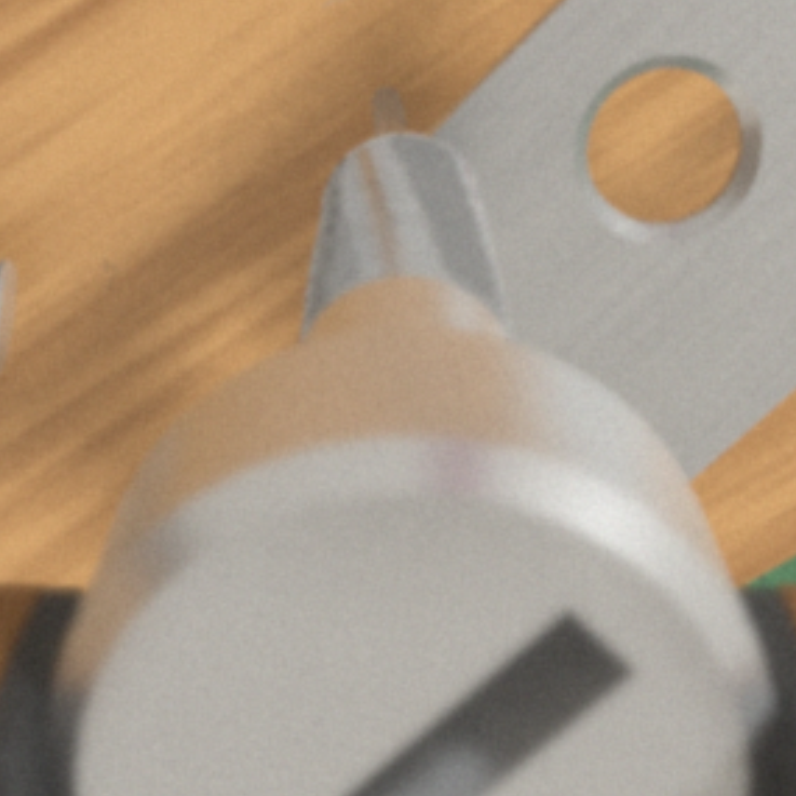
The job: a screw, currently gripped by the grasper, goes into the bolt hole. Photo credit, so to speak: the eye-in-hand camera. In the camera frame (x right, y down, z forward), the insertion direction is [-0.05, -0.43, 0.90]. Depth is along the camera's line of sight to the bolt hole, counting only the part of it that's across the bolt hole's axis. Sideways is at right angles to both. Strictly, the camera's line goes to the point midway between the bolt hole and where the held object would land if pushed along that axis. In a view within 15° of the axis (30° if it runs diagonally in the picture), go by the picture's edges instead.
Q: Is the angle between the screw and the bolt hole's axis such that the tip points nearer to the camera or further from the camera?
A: further
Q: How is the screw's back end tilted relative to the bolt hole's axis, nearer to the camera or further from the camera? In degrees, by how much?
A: nearer, 3 degrees
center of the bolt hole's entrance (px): [668, 152]
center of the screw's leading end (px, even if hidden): [403, 211]
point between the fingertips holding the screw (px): [410, 665]
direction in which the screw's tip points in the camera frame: [-0.01, -0.41, 0.91]
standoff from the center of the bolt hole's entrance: 12 mm
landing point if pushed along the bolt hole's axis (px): [399, 187]
